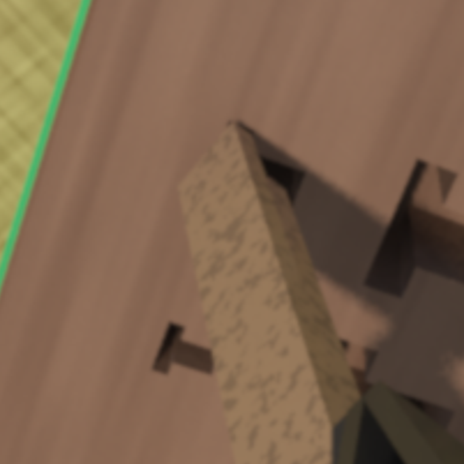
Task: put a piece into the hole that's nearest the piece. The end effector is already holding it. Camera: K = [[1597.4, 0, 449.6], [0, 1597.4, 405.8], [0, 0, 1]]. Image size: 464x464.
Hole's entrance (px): [257, 175]
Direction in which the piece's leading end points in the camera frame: [-0.22, -0.48, 0.85]
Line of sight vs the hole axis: 22°
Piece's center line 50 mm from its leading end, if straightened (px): [213, 391]
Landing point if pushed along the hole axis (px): [239, 171]
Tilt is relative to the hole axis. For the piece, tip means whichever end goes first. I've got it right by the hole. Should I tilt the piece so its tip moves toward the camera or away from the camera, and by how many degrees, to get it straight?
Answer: Tip toward the camera, 2°
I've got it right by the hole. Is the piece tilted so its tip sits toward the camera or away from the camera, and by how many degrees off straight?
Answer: Tip away from the camera, 2°
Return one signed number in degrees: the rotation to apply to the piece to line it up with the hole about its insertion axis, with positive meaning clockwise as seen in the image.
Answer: -20
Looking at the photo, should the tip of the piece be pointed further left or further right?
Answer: It should be pointed further right.
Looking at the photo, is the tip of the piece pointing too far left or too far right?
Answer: It's pointing too far left.
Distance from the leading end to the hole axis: 2.1 mm
